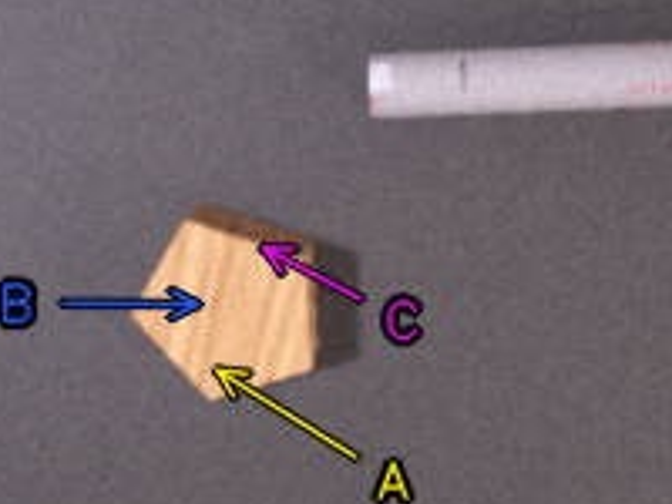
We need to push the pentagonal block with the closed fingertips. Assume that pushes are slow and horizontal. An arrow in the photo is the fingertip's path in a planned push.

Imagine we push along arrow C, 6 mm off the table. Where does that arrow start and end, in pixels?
From [360, 298] to [264, 248]

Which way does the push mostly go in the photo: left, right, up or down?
left

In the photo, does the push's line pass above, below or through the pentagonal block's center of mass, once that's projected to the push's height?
Above it

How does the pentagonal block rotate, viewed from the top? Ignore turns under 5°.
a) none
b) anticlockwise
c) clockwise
b
